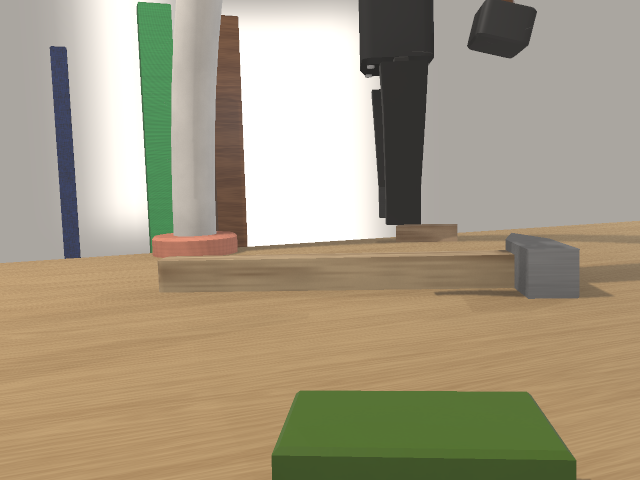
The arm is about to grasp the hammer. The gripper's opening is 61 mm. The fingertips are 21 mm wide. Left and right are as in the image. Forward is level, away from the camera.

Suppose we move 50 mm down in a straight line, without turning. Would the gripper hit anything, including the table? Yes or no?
Yes
